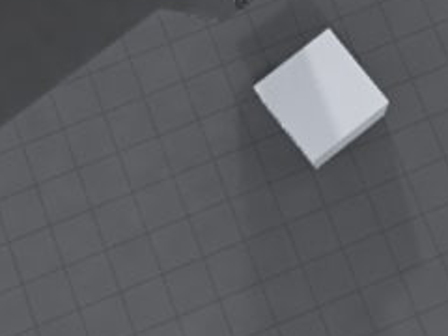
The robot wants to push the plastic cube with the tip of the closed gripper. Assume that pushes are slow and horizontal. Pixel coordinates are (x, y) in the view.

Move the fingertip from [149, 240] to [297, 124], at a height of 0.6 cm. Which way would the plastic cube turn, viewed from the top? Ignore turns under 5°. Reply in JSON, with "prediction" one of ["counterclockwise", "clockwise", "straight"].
{"prediction": "straight"}

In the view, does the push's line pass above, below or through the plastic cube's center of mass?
Through it

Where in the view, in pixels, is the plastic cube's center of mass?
[322, 101]

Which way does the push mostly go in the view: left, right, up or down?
right
